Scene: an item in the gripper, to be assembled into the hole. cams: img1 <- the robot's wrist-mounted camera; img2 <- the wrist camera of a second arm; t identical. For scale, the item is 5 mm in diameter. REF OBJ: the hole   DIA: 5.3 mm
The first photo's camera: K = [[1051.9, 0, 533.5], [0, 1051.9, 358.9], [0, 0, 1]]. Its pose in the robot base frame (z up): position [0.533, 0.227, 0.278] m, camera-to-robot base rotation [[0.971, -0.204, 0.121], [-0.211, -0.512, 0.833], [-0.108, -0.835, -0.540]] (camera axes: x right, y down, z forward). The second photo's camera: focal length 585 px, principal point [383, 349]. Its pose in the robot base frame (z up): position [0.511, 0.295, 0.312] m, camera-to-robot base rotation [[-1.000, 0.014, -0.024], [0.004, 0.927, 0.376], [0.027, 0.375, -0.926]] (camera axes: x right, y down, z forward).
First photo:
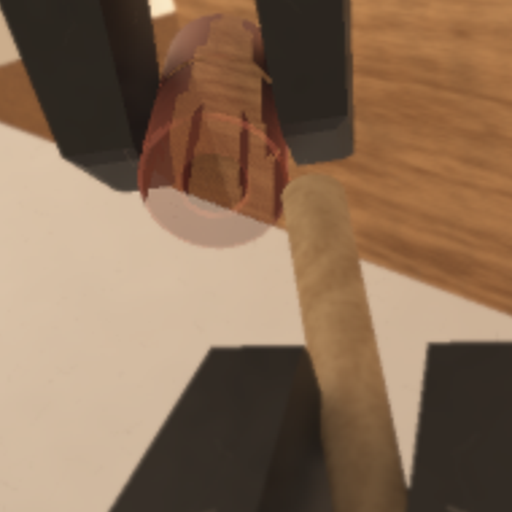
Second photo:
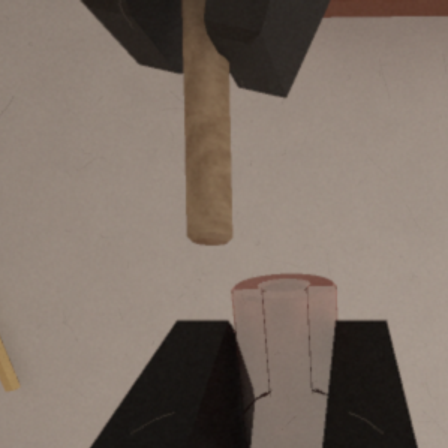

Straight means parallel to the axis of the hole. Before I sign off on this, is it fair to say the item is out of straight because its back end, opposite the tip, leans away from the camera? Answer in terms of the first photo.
Yes

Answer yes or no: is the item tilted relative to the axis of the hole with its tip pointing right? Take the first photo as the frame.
no

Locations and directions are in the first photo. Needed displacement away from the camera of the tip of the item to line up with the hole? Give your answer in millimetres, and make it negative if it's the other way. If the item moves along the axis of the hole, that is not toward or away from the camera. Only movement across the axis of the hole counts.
2

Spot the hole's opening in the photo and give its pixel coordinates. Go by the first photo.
[214, 185]

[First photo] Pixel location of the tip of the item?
[312, 191]

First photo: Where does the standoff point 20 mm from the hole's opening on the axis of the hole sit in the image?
[202, 300]

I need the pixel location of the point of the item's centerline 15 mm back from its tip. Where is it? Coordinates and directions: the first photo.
[340, 337]

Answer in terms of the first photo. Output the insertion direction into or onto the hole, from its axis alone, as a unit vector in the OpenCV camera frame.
[-0.21, -0.53, 0.82]

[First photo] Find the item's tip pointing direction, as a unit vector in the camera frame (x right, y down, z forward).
[-0.25, -0.80, 0.55]

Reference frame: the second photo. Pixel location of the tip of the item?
[210, 242]

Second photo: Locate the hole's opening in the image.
[284, 284]

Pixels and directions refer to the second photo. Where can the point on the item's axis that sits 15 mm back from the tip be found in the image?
[207, 111]

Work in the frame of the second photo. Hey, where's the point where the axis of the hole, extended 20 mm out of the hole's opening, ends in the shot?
[272, 98]

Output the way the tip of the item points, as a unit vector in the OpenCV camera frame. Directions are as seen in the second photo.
[0.03, 1.00, -0.02]

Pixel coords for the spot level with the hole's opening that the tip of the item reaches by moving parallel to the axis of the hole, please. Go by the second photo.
[214, 285]

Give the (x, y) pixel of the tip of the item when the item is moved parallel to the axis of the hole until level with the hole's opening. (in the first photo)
[310, 167]

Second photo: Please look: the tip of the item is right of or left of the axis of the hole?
left

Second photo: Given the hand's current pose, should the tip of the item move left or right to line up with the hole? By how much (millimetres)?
8 mm right
